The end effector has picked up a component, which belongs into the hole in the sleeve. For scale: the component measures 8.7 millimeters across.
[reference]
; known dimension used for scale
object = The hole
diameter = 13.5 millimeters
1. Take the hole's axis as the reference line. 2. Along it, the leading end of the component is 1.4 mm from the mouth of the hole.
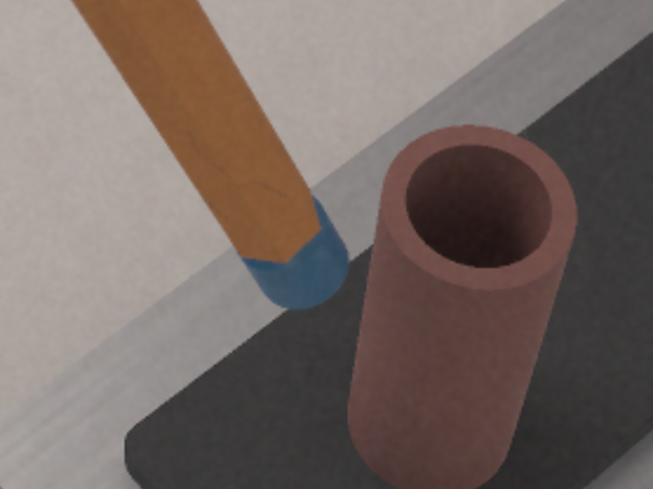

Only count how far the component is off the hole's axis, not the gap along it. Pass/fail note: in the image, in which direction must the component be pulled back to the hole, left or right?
Right
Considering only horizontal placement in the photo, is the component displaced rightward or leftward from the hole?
It's displaced leftward.
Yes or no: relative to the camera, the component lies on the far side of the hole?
No
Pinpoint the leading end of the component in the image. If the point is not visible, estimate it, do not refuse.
(306, 272)
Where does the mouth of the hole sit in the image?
(478, 205)
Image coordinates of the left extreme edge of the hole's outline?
(406, 191)
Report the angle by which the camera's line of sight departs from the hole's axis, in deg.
32.2°
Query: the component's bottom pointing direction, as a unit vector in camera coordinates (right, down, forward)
[0.43, 0.61, 0.66]
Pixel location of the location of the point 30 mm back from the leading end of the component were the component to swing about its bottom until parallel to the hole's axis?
(327, 88)
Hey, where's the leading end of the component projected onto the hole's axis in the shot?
(480, 197)
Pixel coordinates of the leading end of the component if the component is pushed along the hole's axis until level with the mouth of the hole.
(306, 280)
